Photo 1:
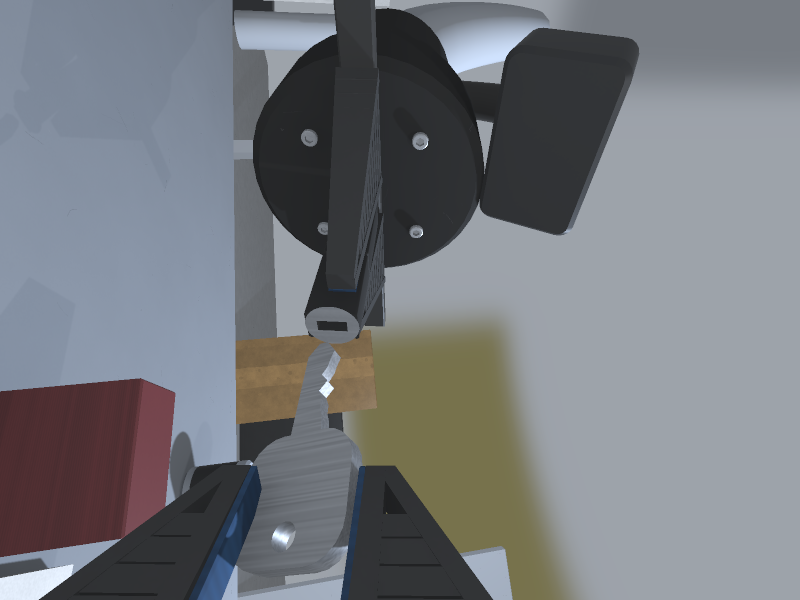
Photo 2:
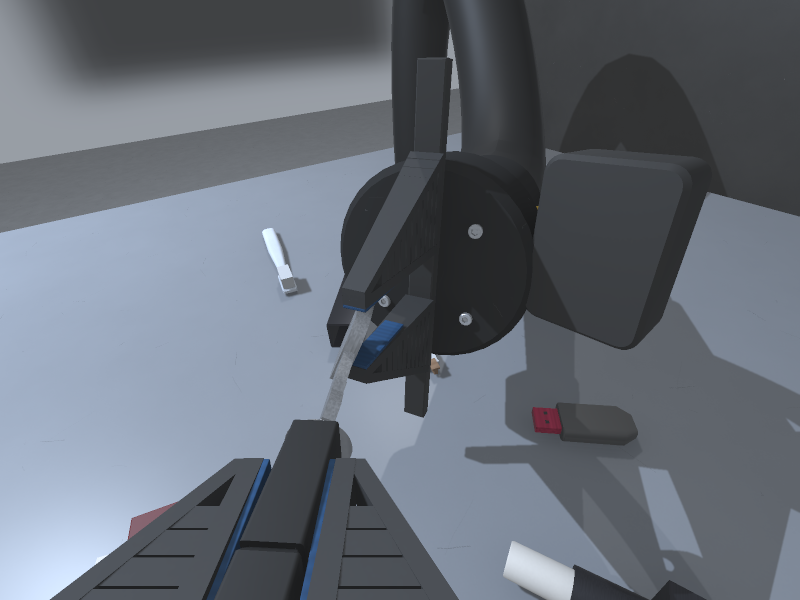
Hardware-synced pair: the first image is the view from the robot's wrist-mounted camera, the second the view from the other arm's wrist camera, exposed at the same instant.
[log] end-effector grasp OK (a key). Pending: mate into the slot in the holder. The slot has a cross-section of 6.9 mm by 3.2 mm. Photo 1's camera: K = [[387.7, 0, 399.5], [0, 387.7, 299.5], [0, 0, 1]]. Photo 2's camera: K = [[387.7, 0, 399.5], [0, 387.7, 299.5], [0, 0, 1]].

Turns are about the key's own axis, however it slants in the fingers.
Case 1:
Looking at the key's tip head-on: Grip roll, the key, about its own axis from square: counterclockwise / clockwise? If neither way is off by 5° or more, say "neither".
Clockwise
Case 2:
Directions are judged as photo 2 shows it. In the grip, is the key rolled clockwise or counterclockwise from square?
Clockwise
